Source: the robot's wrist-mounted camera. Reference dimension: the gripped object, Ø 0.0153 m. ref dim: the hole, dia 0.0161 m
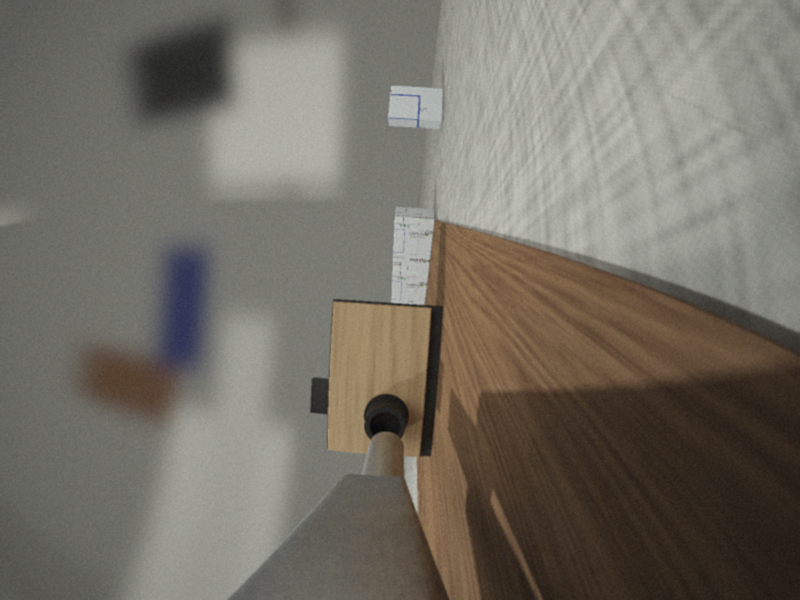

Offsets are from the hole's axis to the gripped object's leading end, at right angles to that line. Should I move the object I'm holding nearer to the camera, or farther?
I should move it farther.

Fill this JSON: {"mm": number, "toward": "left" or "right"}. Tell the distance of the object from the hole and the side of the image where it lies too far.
{"mm": 2.1, "toward": "right"}

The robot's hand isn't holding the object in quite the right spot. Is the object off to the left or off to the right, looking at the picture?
It's off to the right.

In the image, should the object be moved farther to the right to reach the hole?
No
